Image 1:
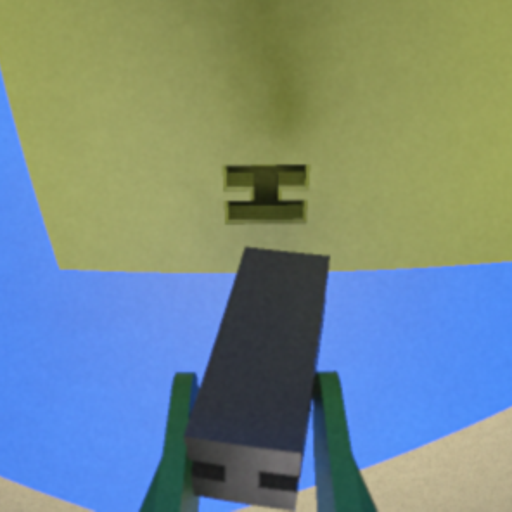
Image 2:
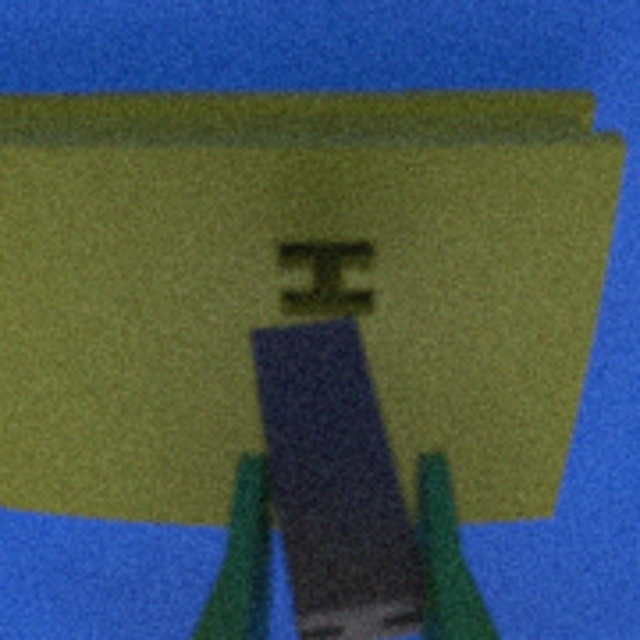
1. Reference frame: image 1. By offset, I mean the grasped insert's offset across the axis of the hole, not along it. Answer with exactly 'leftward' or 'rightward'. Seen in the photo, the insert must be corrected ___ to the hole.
leftward

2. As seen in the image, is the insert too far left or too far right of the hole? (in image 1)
Too far right

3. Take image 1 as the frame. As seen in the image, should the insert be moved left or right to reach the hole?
Left

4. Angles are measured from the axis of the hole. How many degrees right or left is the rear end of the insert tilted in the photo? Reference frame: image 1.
9.8° left.

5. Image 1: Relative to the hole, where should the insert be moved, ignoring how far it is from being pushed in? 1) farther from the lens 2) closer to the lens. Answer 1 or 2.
2

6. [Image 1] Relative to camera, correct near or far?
Near

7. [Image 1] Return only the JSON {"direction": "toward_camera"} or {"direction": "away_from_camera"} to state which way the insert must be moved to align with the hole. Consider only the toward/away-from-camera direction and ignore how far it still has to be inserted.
{"direction": "toward_camera"}

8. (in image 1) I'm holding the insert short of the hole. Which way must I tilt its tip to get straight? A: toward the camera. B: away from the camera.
A

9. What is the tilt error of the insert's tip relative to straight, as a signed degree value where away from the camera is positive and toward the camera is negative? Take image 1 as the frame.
+12.9°

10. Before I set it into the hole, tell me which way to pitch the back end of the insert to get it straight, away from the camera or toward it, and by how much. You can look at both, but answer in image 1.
Away from the camera by 12.9°
